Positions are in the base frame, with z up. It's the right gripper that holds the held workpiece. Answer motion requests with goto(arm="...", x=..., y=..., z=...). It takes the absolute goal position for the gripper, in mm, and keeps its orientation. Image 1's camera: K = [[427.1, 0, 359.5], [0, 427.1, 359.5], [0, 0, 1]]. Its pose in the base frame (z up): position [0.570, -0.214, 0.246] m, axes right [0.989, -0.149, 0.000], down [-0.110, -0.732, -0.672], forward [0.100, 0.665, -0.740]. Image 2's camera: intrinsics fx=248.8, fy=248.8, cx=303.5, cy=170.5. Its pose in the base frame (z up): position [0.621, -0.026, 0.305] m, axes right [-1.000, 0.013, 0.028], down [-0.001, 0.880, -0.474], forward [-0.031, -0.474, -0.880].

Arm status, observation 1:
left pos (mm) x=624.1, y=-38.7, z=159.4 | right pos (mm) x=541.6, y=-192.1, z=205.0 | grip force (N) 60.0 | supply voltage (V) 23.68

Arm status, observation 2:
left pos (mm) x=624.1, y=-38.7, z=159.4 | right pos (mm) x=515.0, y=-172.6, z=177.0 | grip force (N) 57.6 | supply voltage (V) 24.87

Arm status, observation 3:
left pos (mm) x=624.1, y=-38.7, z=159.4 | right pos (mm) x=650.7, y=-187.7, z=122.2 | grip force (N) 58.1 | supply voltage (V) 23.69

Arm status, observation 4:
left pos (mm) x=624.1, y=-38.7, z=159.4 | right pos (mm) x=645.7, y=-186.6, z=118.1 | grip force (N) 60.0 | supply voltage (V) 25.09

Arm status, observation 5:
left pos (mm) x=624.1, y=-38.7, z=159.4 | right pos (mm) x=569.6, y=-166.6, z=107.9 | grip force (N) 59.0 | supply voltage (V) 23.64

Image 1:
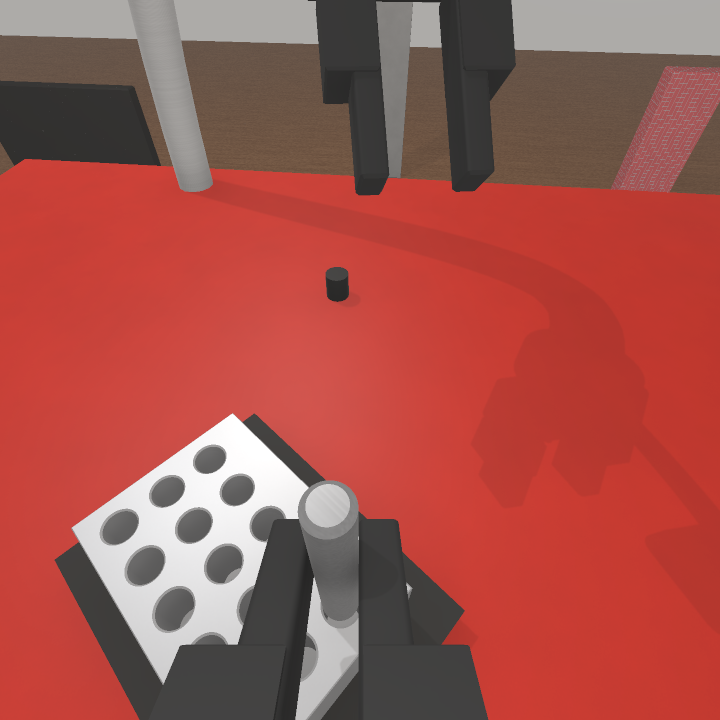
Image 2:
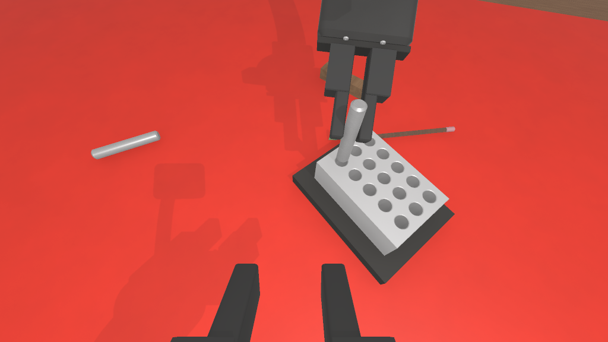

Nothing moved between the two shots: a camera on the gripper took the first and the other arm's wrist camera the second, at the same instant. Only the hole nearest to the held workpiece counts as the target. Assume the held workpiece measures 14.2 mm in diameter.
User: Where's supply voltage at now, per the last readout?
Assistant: 23.64 V
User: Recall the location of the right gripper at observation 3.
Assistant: x=650.7, y=-187.7, z=122.2
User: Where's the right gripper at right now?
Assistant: x=569.6, y=-166.6, z=107.9
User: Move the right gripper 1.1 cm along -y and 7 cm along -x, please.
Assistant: goto(arm="right", x=499.6, y=-177.6, z=107.9)
